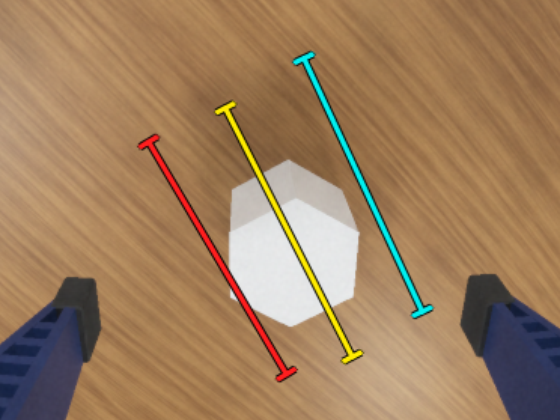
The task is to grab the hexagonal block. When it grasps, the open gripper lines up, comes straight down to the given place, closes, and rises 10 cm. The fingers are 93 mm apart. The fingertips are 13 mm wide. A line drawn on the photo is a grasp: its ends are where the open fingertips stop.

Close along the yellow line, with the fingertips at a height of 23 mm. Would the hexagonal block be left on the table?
No.
